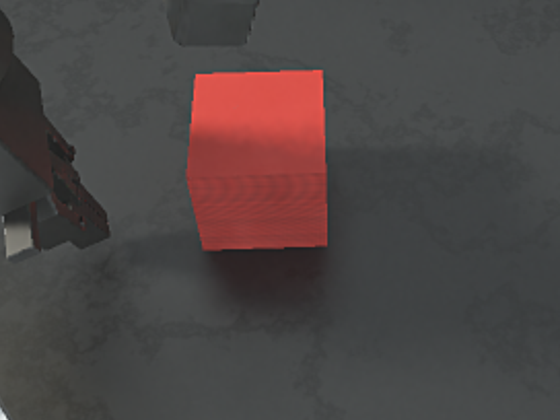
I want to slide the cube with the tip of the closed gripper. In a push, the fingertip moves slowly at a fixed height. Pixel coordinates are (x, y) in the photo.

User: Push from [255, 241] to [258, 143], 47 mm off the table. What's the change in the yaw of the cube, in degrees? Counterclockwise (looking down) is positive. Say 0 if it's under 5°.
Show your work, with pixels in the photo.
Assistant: In the photo, it goes mostly up.
The center of mass is at [262, 161]. Projected to the push's height, it's at [259, 139].
The push's line passes through the center of mass.
Pushing up, through the center of mass, slides it with almost no turn.
Answer: 0
